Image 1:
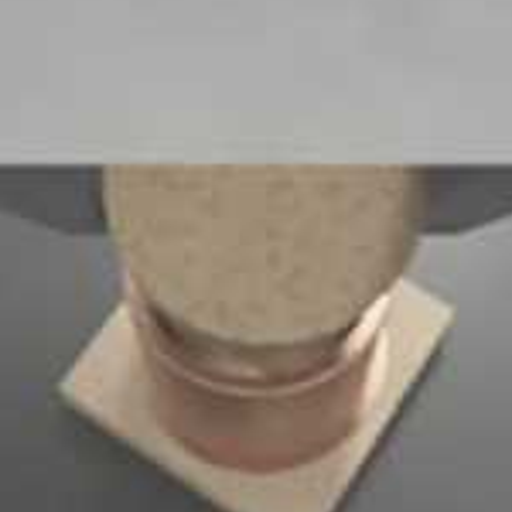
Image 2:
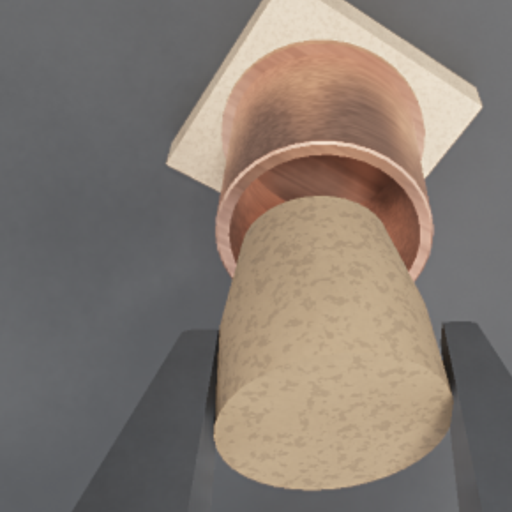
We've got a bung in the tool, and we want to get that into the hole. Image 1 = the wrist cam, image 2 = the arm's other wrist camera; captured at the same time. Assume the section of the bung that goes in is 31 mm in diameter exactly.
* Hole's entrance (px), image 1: (258, 260)
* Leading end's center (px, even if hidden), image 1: (245, 247)
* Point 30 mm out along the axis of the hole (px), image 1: (257, 156)
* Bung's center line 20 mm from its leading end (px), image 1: (256, 212)
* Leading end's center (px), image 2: (316, 250)
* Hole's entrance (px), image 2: (326, 238)
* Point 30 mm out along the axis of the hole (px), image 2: (328, 357)
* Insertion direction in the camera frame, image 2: [-0.13, -0.58, 0.81]
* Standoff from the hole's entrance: 4 mm
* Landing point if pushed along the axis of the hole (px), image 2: (316, 237)
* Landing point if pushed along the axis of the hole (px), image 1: (245, 258)
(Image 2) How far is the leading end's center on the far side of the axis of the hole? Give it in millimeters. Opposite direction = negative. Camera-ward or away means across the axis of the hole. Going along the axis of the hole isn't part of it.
0
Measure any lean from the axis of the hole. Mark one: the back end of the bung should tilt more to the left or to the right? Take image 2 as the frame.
left
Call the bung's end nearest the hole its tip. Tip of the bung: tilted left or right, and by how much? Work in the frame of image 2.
Left by 4.8°
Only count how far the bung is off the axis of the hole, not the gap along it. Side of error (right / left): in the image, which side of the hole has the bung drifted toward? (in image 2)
Left
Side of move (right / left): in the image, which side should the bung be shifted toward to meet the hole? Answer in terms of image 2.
Right
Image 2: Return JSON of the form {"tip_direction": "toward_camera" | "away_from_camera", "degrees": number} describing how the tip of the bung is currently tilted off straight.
{"tip_direction": "toward_camera", "degrees": 11.2}
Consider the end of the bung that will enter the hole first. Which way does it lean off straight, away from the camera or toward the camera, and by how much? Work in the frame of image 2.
Toward the camera, 11.2°
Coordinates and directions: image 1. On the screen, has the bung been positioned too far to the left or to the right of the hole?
It has been positioned too far to the left.
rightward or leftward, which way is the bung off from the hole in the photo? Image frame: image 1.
leftward
